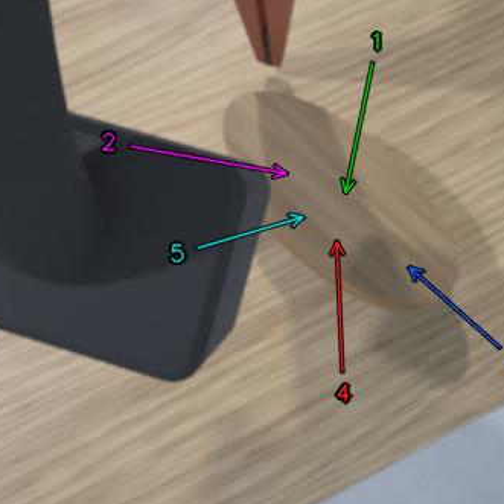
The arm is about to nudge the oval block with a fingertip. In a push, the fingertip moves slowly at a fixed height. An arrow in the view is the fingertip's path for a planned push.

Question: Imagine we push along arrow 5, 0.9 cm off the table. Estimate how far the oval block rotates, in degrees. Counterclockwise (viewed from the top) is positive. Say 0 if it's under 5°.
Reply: 0
